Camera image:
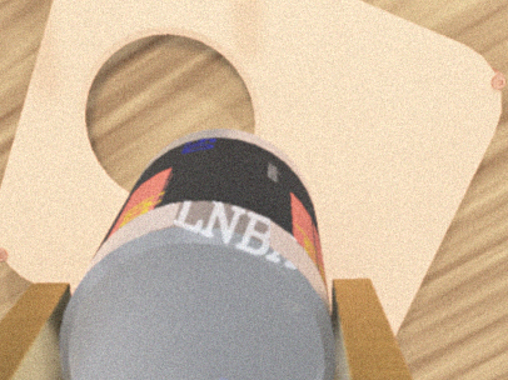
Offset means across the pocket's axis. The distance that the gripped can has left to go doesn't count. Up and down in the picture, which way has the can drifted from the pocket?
Down

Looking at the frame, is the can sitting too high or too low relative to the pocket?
Too low

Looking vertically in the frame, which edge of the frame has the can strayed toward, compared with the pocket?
The bottom edge

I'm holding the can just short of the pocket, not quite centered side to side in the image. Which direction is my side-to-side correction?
Leftward.

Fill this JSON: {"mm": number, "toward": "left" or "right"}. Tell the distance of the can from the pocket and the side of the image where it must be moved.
{"mm": 17.2, "toward": "left"}
